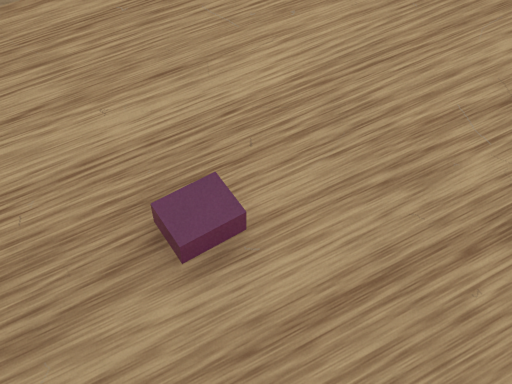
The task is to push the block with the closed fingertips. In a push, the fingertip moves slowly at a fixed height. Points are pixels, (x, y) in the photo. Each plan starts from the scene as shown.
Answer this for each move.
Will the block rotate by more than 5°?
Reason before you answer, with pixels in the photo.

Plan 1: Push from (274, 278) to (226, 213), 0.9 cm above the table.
Center of mass: (199, 216)
Looking along the push, its line passes 1.0 cm right of the center of mass.
Pushing on the right turns it counterclockwise.
Answer: Yes

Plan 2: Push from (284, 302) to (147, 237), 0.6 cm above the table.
Center of mass: (199, 216)
Looking along the push, its line passes 1.9 cm left of the center of mass.
Pushing on the left turns it clockwise.
Answer: Yes
